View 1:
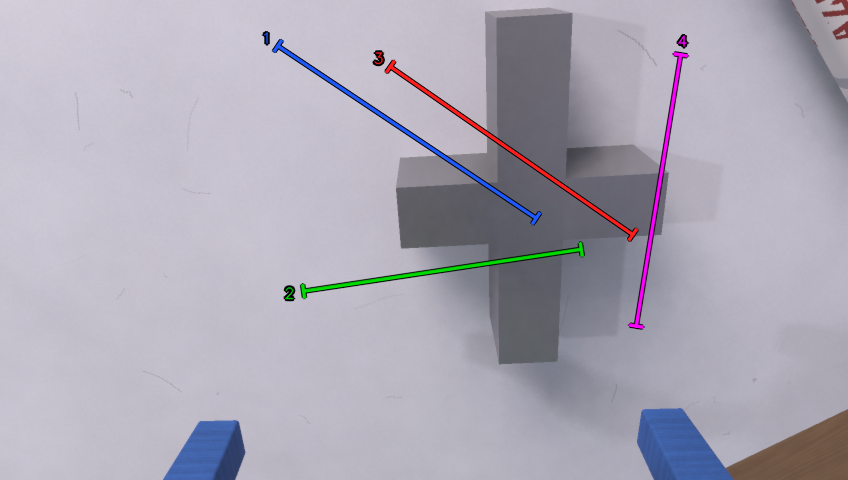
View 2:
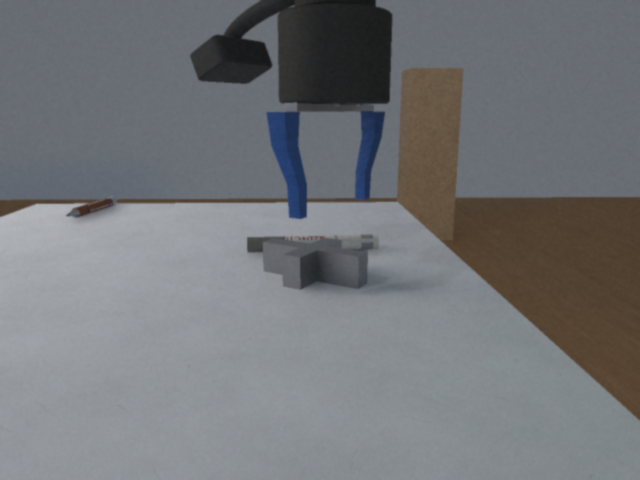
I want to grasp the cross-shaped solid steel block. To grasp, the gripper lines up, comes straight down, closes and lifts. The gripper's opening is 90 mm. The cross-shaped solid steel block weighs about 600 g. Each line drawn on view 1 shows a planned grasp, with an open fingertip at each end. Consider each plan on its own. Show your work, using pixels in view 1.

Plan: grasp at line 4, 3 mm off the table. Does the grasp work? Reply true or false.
Open fingertips: (680, 54) and (636, 326)
Way in: clear.
Between the pads: nothing. They close 3 mm to the side of it.
Answer: false

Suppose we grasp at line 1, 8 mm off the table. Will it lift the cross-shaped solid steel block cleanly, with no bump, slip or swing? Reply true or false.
Open fingertips: (277, 45) and (536, 218)
Way in: a finger hits the cross-shaped solid steel block at (562, 232).
Answer: false
